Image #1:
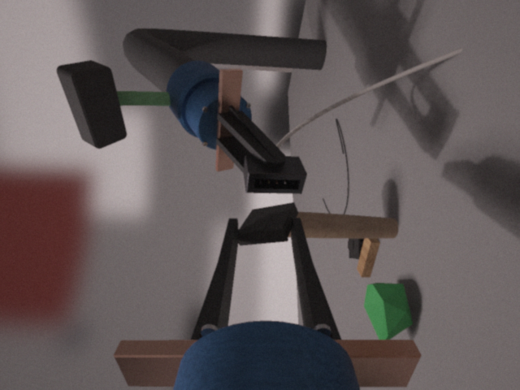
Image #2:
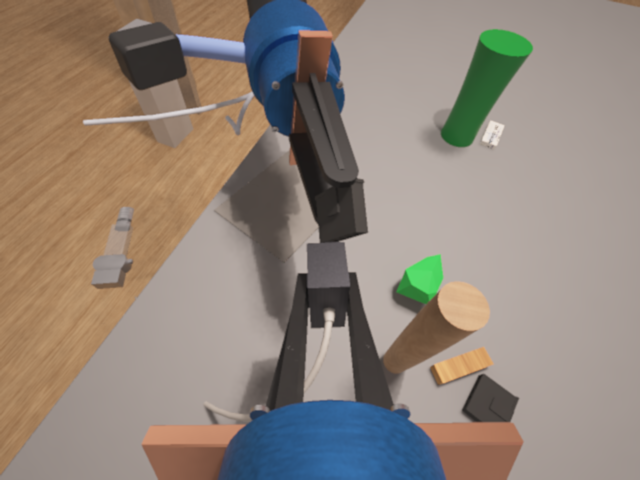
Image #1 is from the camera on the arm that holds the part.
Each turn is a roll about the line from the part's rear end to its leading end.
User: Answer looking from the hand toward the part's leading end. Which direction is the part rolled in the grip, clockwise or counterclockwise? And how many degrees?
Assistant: Counterclockwise, 24 degrees
